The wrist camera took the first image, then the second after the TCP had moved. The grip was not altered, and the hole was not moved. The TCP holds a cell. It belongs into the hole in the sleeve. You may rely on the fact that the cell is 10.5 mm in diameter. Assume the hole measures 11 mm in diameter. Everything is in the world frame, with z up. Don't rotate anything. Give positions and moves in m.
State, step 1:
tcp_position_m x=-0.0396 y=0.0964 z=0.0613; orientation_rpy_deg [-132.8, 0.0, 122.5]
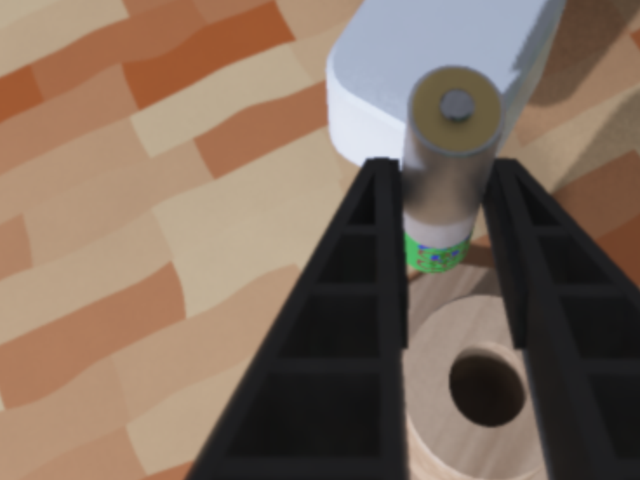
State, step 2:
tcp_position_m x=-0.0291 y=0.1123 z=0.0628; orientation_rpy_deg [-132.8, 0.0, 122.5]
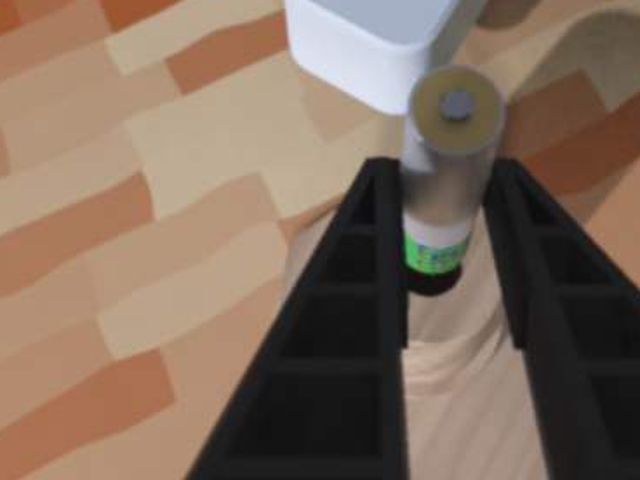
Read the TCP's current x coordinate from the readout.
-0.0291 m
